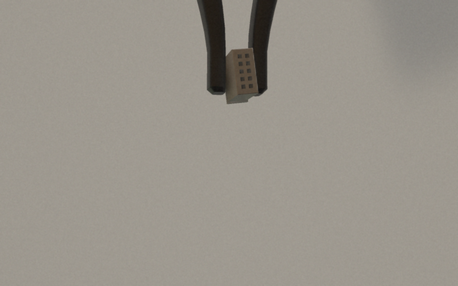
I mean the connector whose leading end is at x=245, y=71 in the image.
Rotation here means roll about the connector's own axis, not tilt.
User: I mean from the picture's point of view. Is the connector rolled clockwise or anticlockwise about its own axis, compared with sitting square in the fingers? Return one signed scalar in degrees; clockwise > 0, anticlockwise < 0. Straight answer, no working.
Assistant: -7

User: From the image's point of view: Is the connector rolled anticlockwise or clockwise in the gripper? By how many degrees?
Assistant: anticlockwise, 7 degrees

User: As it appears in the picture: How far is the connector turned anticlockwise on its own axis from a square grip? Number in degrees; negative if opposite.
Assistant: 7
